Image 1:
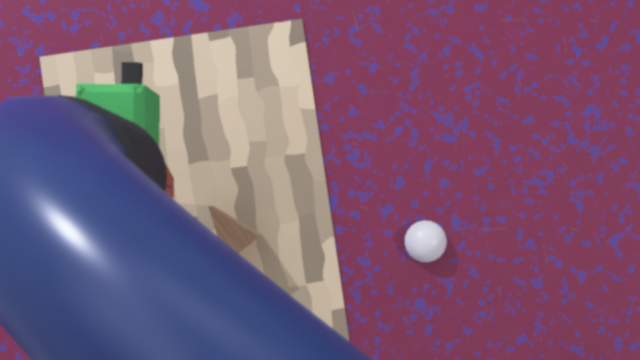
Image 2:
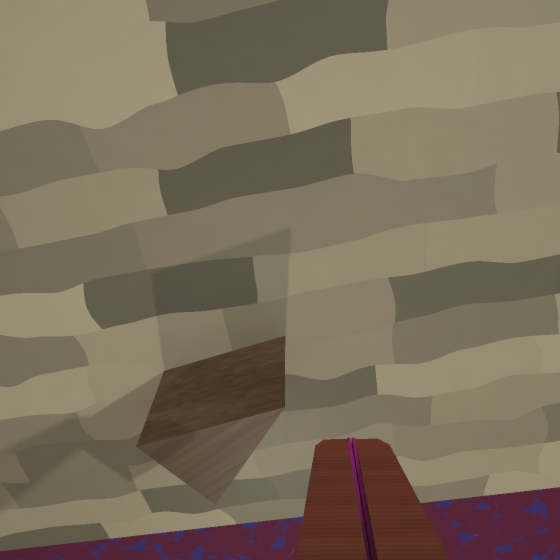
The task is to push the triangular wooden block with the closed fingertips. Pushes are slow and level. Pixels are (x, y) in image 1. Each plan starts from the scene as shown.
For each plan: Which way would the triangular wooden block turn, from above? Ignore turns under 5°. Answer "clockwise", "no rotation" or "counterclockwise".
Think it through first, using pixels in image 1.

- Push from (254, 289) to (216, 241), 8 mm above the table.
Center of mass: (233, 234)
Looking along the push, its line passes 14 mm left of the center of mass.
Pushing on the left turns it clockwise.
Answer: clockwise

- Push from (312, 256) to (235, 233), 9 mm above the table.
Center of mass: (233, 234)
The line of the push goes through the center of mass.
The fingertip meets that side 36° from head-on, so it slides along it, and the force ends up right of the center of mass.
That turns it counterclockwise.
Answer: counterclockwise

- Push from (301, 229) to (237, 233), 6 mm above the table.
Center of mass: (233, 234)
The line of the push goes through the center of mass.
The fingertip meets that side 34° from head-on, so it slides along it, and the force ends up left of the center of mass.
That turns it clockwise.
Answer: clockwise
